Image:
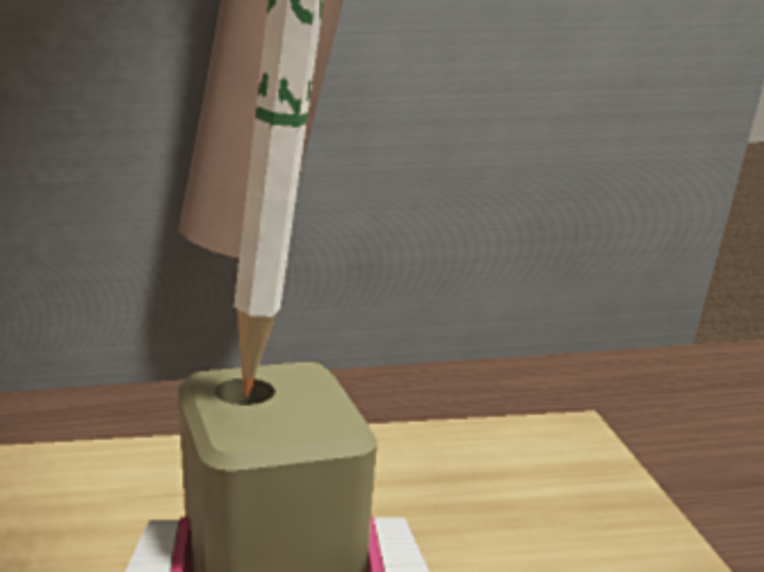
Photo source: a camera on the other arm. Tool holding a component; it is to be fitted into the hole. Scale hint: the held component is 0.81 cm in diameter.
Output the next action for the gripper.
Swing the component's back end 7° to the left, pivoting on its leading end. Shift the component 0.0024 m away from the viewer. Then guide it straight in.

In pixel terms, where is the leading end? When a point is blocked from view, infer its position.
(245, 395)

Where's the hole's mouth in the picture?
(245, 391)

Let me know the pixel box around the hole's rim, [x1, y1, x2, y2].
[214, 377, 275, 405]

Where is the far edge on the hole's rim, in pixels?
(244, 377)

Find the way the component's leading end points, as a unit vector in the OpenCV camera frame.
[-0.14, 0.83, 0.54]

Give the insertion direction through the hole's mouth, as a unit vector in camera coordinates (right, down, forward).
[-0.02, 0.83, 0.55]

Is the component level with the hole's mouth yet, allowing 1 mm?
Yes

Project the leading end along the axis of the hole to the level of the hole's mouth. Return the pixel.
(245, 397)
